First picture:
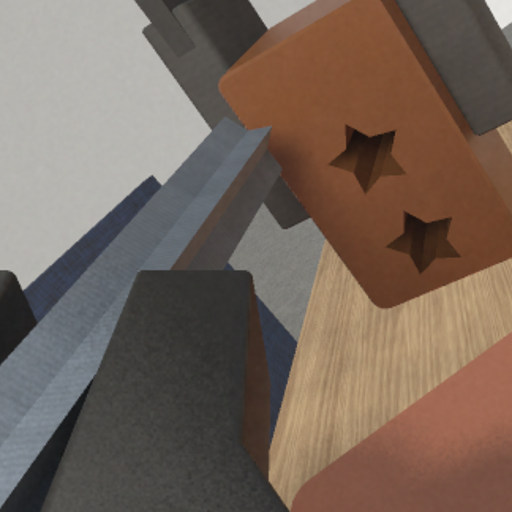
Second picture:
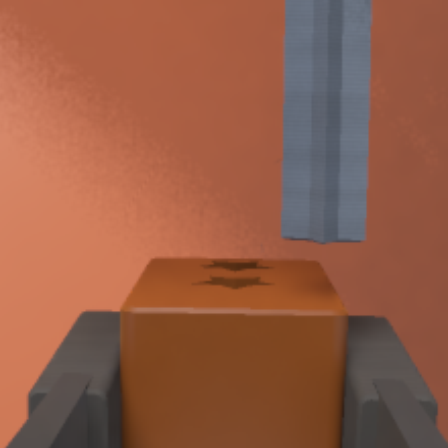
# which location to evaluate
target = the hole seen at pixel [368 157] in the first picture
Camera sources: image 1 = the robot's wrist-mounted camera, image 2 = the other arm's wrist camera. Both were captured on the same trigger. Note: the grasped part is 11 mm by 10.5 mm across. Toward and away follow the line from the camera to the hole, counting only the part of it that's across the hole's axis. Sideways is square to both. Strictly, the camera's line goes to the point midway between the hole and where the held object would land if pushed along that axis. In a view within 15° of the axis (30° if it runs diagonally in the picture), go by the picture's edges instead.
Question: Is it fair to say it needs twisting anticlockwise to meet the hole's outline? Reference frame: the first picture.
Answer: Yes
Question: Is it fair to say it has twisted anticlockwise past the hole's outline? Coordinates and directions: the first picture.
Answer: No
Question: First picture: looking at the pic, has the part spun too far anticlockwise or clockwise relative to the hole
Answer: clockwise
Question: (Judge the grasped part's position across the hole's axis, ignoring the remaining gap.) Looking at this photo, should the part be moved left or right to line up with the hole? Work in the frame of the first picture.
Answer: It should be moved right.
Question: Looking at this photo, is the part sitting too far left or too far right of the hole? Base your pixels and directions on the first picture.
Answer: It's sitting too far left.
